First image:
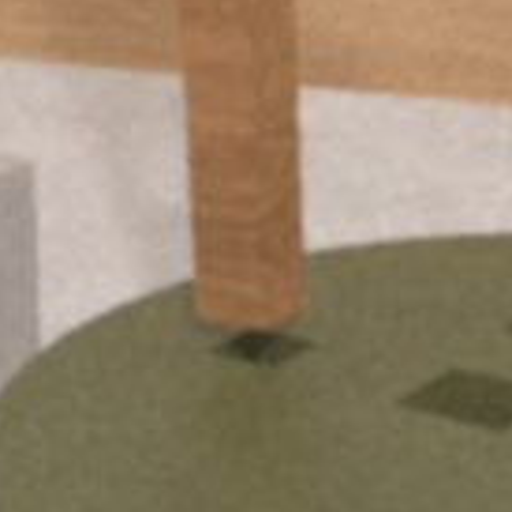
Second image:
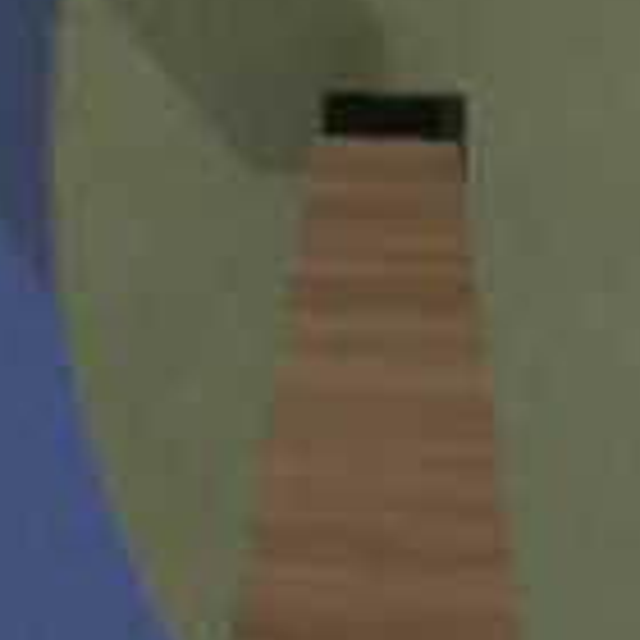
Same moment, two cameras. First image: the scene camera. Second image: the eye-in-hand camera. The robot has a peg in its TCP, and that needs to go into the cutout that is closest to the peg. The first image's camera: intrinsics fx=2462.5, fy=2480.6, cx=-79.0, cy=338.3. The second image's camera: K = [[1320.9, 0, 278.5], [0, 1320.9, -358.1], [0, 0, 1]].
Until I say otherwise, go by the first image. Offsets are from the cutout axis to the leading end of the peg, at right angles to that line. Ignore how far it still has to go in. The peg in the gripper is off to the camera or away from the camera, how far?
To the camera, 1.0 mm.

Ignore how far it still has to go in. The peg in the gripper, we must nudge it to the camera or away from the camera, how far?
Away from the camera, 1.0 mm.

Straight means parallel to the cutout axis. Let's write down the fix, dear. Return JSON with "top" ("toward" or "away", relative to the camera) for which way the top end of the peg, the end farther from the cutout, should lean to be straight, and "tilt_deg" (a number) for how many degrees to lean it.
{"top": "toward", "tilt_deg": 2}

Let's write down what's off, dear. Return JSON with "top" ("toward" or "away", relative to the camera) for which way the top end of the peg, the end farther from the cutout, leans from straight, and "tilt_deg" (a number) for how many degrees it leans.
{"top": "away", "tilt_deg": 2}

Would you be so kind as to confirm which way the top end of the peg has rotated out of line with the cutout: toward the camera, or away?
Away

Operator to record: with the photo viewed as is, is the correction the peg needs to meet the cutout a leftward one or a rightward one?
Rightward

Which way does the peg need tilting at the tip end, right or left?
Left

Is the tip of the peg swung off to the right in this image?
Yes.
